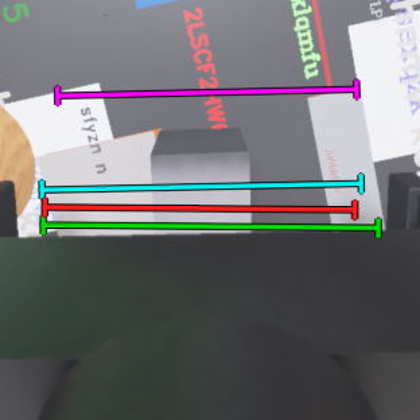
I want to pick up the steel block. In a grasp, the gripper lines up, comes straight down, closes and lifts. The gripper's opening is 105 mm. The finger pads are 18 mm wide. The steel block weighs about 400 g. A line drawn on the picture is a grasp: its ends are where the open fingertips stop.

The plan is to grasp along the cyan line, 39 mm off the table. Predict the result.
It's held firmly, and lifts cleanly.
